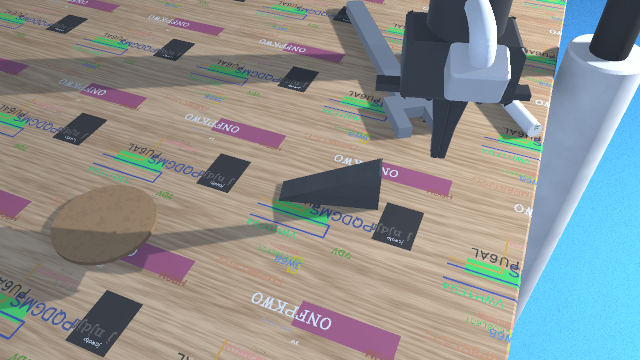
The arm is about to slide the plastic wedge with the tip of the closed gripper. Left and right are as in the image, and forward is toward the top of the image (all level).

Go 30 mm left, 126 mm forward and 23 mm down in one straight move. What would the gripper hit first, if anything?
Nothing
